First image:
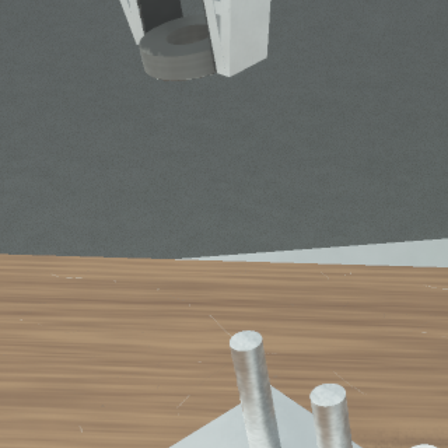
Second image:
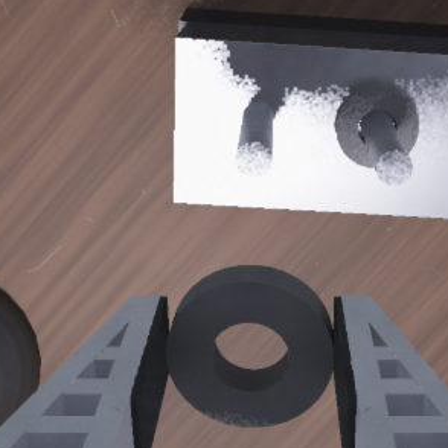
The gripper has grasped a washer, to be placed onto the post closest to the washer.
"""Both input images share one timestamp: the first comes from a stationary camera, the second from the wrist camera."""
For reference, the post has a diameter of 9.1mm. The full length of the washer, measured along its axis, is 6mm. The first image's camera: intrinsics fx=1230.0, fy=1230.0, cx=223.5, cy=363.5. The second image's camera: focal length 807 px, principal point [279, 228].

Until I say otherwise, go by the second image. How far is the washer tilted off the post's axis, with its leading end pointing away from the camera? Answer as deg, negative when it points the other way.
0

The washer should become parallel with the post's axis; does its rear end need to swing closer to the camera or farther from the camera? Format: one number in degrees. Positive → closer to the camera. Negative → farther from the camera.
0

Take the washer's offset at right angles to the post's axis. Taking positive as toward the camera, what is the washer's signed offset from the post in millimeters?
-1.0 mm

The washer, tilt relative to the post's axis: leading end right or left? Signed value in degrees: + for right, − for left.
2
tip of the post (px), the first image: [245, 340]
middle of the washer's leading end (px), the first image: [195, 58]
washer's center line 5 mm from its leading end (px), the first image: [190, 38]
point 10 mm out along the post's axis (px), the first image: [240, 311]
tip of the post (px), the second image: [254, 159]
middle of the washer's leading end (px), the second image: [252, 336]
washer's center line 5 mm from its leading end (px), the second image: [250, 354]
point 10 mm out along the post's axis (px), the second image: [252, 172]
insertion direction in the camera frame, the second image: [0.00, -0.38, 0.93]
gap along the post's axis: 83.8 mm
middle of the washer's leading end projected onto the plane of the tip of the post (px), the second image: [263, 164]
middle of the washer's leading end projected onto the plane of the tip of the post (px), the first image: [247, 345]
